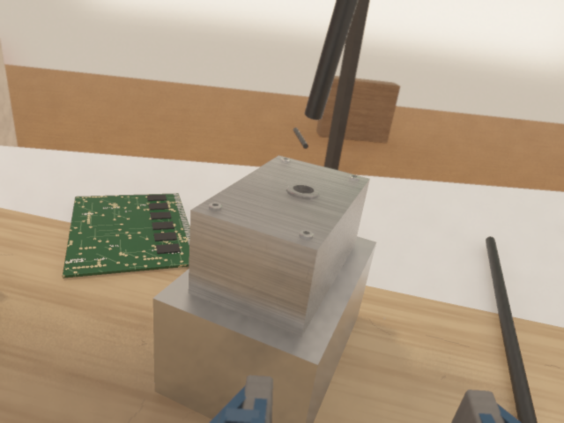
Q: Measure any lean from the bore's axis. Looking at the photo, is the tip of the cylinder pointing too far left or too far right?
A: It's pointing too far left.

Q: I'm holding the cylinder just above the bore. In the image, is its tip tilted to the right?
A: No

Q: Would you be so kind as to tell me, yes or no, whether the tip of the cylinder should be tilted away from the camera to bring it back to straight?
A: No

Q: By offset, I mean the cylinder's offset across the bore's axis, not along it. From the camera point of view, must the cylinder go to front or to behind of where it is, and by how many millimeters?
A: To behind, 3 mm

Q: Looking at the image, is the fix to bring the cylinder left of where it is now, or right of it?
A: The fix is to bring it right.
